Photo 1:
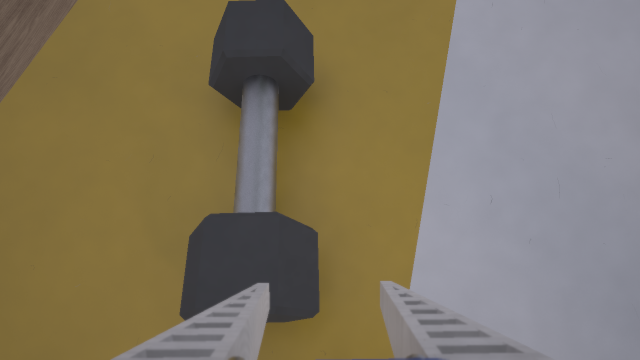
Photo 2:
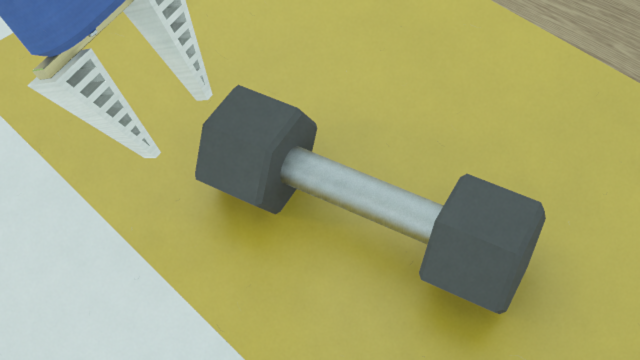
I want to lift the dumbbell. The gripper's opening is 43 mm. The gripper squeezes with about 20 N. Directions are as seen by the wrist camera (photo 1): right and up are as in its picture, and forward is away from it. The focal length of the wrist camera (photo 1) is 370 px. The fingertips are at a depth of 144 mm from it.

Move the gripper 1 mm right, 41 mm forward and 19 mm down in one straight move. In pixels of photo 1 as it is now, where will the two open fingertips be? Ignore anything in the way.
[281, 307] and [367, 305]

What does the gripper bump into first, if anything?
The dumbbell
